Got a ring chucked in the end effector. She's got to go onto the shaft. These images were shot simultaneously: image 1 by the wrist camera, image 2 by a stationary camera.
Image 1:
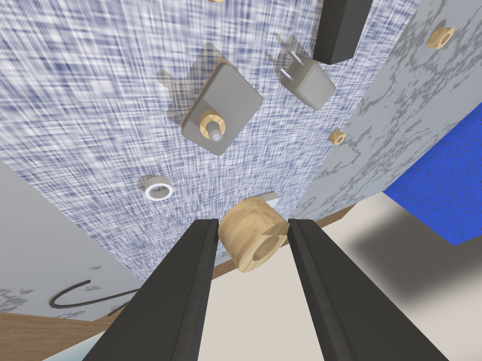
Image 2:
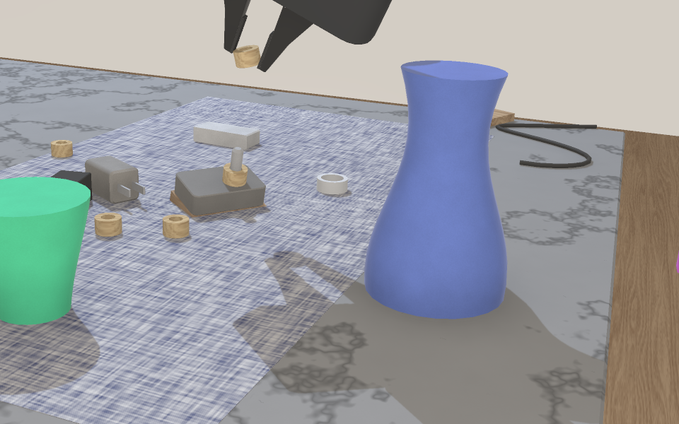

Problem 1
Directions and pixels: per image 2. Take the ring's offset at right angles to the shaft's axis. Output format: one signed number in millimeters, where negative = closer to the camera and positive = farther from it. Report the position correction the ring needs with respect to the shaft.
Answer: 2
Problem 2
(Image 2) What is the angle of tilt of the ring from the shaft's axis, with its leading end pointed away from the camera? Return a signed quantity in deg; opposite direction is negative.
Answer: -7
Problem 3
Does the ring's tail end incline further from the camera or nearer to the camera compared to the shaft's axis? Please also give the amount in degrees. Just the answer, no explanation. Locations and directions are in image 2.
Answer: 7 deg further
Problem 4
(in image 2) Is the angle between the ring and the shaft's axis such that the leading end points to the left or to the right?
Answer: Right
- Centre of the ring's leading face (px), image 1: (242, 219)
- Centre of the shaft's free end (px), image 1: (216, 137)
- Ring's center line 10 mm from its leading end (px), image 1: (262, 243)
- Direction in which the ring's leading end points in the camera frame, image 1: [-0.56, -0.51, 0.65]
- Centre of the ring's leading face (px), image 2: (248, 64)
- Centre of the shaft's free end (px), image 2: (238, 148)
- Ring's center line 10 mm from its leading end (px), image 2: (246, 51)
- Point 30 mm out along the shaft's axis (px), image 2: (242, 113)
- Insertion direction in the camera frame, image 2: [-0.16, 0.85, 0.50]
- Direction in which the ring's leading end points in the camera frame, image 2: [0.16, 0.90, 0.42]
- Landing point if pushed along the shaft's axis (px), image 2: (238, 149)
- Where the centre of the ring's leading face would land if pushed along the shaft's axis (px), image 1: (214, 135)
